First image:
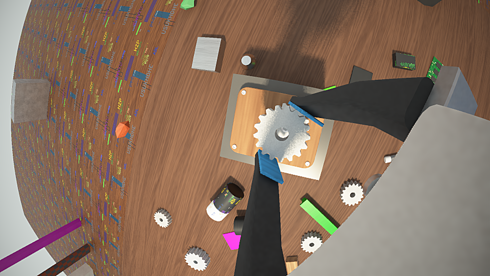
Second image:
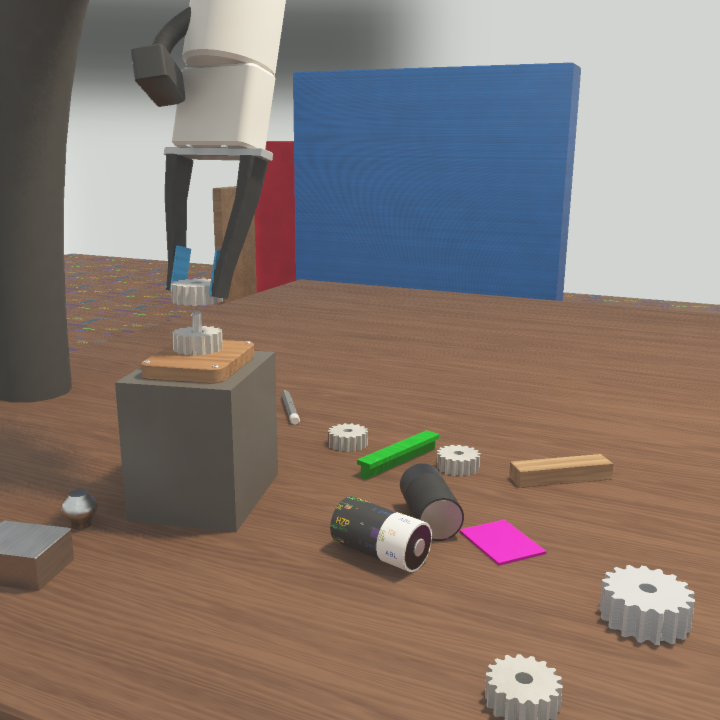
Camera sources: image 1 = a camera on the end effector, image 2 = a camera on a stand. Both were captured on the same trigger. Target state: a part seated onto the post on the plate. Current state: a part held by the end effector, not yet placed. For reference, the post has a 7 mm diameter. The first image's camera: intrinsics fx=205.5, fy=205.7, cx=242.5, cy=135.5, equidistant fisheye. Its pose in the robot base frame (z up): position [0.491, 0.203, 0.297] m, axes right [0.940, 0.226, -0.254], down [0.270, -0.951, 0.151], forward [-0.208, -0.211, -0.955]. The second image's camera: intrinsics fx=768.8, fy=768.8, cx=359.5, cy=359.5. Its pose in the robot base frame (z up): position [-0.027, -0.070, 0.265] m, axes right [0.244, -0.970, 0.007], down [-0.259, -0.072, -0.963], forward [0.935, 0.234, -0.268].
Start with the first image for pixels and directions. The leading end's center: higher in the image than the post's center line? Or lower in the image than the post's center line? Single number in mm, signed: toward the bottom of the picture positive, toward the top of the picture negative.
2
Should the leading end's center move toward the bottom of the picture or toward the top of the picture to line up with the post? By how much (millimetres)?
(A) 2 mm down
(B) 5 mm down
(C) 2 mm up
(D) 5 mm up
C
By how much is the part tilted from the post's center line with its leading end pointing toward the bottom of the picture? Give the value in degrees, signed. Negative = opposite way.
0
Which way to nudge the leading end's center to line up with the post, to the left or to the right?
right
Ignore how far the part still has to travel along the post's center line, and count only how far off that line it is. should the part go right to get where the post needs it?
yes
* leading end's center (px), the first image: (283, 131)
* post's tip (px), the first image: (285, 127)
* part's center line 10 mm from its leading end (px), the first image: (282, 133)
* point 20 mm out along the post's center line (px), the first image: (284, 131)
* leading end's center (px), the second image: (197, 301)
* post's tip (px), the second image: (196, 311)
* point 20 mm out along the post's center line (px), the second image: (194, 285)
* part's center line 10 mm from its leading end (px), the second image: (196, 287)
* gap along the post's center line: 9 mm
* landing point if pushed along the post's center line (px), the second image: (198, 312)
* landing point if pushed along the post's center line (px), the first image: (283, 129)
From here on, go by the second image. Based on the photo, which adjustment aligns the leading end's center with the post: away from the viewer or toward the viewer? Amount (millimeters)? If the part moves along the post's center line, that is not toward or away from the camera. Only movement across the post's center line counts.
away, 2 mm
